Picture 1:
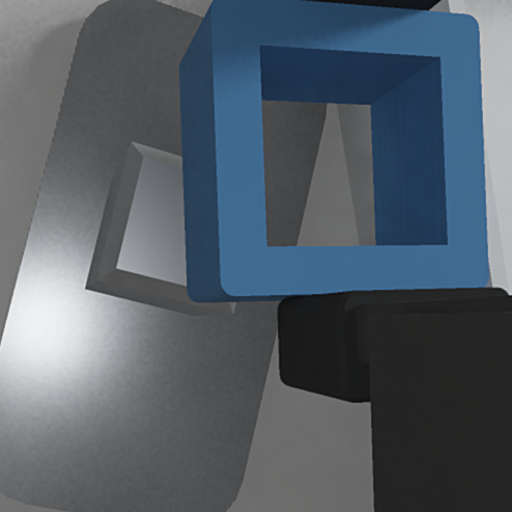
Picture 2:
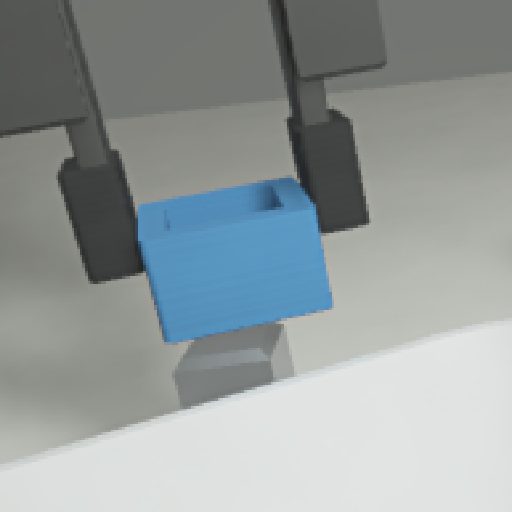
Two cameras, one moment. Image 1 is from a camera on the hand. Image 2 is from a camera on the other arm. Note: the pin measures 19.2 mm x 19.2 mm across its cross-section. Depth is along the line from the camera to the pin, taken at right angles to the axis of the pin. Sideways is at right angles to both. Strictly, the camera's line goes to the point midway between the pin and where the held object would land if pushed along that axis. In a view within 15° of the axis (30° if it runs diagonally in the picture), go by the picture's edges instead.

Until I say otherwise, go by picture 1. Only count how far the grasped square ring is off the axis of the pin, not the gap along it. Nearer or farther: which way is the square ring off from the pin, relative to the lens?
Farther
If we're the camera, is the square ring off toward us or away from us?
away from us
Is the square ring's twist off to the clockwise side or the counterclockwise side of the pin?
counterclockwise
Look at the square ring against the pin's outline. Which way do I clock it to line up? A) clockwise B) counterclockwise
A
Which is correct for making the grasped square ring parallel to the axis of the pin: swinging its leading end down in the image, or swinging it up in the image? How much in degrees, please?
0.6° up
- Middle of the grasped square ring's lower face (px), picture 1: [299, 181]
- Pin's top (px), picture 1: [185, 227]
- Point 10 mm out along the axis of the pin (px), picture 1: [200, 217]
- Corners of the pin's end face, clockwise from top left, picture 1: [143, 156], [251, 188], [226, 296], [116, 268]
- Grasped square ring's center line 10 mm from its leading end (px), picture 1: [327, 165]
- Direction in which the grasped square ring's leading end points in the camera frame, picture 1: [-0.27, 0.02, 0.96]
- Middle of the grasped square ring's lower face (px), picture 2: [243, 302]
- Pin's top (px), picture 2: [228, 338]
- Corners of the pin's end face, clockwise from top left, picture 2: [199, 330], [271, 320], [259, 347], [182, 358]
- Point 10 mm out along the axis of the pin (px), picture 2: [216, 292]
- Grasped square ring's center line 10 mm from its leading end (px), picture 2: [232, 251]
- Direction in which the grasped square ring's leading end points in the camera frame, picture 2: [0.13, 0.91, 0.40]
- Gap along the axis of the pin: 10.8 mm
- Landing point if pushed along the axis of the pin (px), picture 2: [256, 354]
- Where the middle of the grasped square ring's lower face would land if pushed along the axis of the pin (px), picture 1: [275, 195]
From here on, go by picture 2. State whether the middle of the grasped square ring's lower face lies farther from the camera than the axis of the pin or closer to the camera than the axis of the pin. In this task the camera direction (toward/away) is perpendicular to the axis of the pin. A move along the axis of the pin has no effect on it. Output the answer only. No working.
Closer
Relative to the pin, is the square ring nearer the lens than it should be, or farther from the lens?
Nearer
